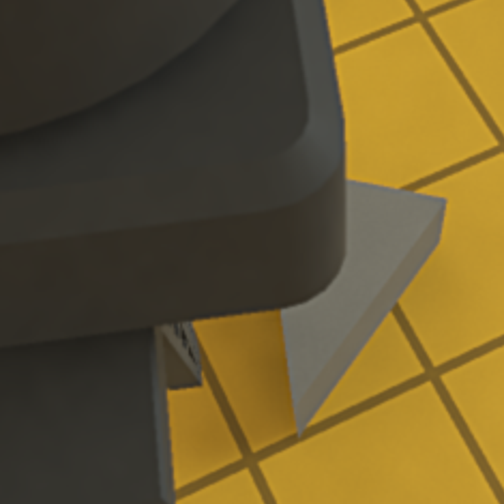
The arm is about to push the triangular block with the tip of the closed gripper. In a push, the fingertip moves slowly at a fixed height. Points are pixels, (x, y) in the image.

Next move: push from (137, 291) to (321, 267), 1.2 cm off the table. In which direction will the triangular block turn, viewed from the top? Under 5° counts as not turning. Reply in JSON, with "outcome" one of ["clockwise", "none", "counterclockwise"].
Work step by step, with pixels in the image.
In the image, it goes mostly right.
The center of mass is at (335, 272). Projected to the push's height, it's at (335, 266).
The push's line passes through the center of mass.
Pushing right, through the center of mass, slides it with almost no turn.
Answer: {"outcome": "none"}
